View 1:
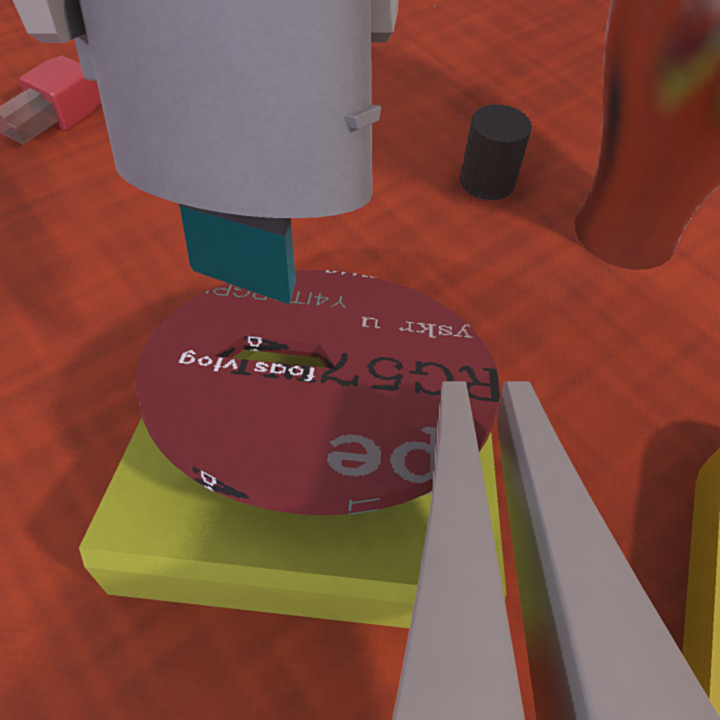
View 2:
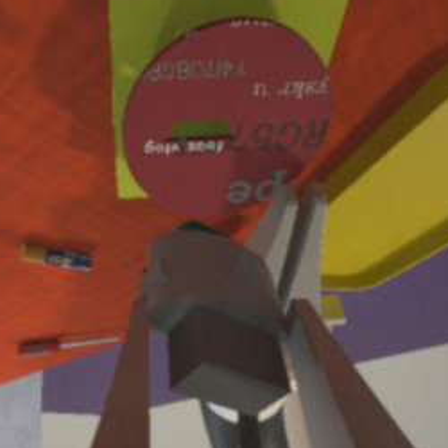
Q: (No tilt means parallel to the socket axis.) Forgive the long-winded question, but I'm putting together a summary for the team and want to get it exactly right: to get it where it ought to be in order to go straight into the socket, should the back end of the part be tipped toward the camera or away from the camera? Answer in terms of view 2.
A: Away

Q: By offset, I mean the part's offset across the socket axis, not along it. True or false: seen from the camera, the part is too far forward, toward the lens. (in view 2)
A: False

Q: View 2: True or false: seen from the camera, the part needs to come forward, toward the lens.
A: True

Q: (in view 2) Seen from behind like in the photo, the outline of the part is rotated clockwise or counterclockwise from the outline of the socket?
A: clockwise

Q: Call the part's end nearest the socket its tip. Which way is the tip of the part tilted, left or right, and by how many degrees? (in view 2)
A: Right, 3.9 degrees

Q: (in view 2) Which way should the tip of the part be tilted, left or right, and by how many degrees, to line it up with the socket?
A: Left, 3.9 degrees

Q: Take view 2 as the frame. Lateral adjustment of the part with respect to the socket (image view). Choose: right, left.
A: Right

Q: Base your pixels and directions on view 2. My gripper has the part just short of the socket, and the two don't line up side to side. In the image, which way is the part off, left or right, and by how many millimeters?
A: Left, 8 mm

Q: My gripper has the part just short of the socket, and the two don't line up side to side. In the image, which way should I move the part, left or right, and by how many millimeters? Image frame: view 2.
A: Right, 8 mm
